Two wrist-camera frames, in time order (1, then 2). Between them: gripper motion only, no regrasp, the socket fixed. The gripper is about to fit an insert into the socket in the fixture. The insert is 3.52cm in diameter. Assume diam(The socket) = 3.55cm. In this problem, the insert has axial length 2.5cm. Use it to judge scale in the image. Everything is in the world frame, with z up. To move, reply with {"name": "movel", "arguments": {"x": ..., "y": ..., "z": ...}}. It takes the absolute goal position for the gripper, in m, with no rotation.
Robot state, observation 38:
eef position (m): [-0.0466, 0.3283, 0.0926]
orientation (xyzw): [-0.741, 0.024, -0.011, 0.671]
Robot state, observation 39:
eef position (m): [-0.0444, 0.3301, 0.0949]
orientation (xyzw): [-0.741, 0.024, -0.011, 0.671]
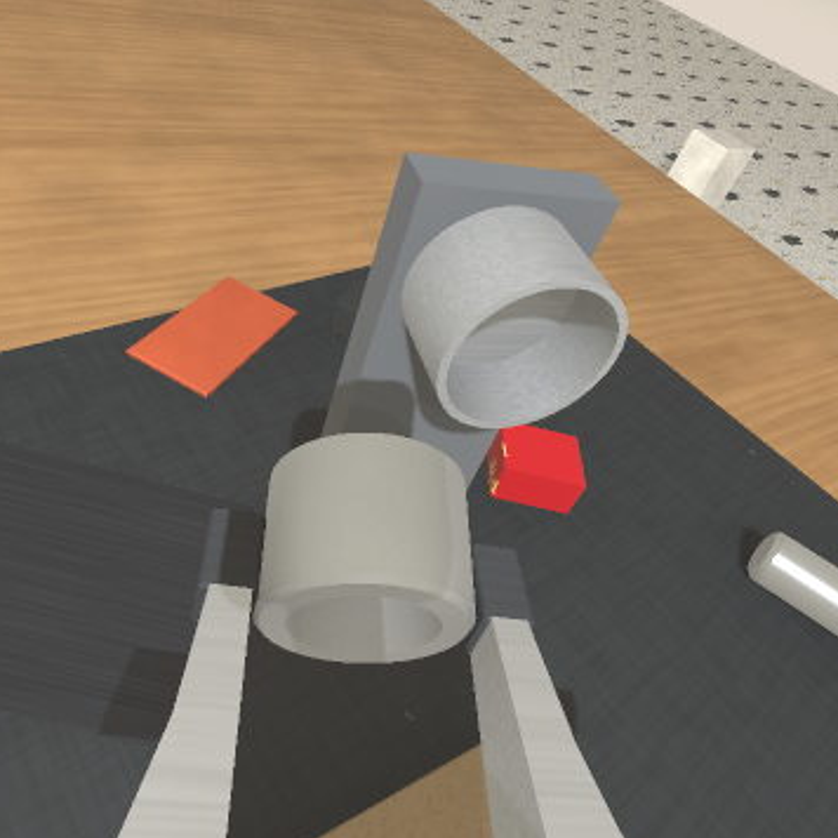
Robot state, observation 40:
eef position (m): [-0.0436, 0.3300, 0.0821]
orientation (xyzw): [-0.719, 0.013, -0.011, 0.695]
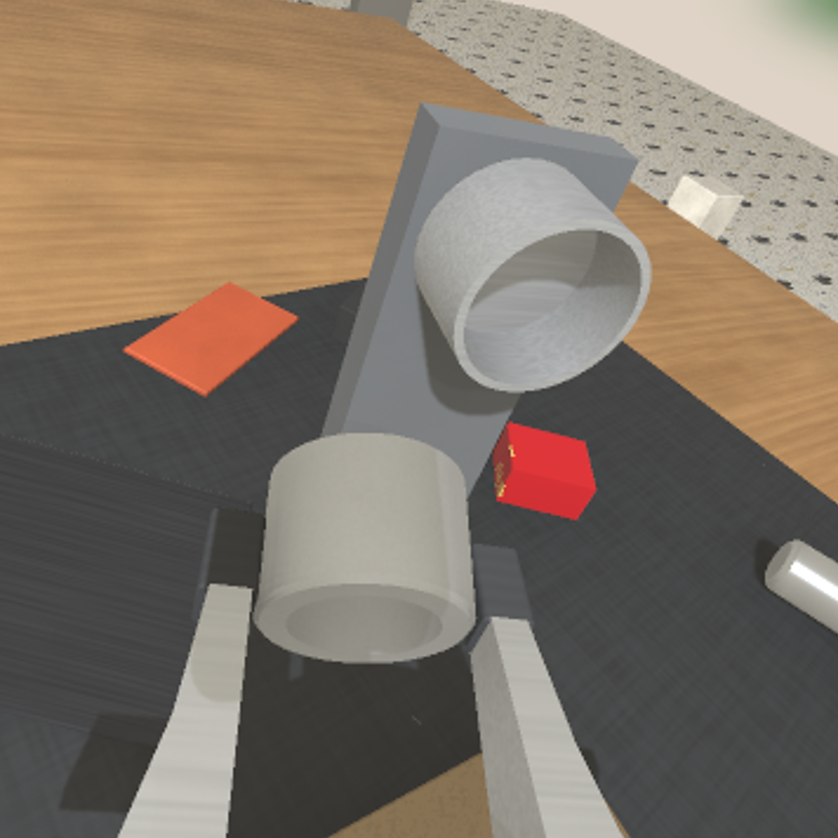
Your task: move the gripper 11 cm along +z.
{"name": "movel", "arguments": {"x": -0.0436, "y": 0.3300, "z": 0.1921}}
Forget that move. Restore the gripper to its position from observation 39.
{"name": "movel", "arguments": {"x": -0.0444, "y": 0.3301, "z": 0.0949}}
